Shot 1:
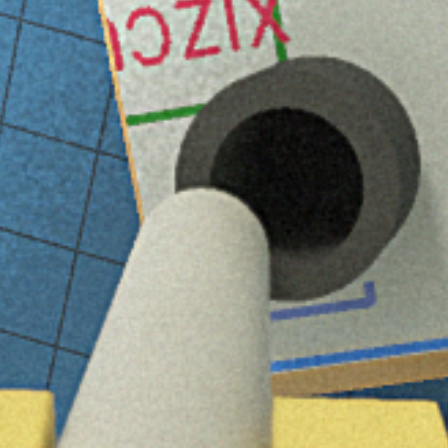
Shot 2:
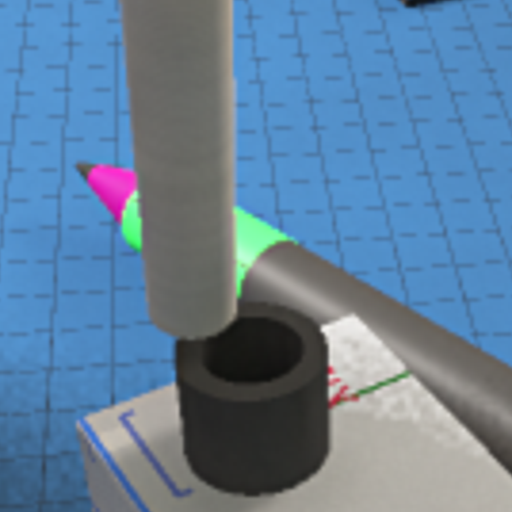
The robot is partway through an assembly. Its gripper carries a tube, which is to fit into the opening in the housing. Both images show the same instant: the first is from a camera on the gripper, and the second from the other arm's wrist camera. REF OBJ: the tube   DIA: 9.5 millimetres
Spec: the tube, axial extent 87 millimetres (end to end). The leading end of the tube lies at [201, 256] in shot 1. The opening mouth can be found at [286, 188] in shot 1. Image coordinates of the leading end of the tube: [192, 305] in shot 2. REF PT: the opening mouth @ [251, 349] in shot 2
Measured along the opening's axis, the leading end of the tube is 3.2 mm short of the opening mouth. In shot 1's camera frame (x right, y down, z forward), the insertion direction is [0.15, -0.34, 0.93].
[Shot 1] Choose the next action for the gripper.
Swing the tube's tail end 10° left, pivoting on its tip. Shift the tube 6 mm right and 5 mm up in the image. Then guide it straight in.
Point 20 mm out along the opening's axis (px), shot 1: [233, 228]
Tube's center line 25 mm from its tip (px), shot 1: [190, 324]
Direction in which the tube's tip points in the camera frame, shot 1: [-0.02, -0.35, 0.94]
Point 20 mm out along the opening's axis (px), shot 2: [239, 191]
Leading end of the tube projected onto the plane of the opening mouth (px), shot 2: [194, 328]
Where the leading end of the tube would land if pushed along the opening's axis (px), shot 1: [210, 249]
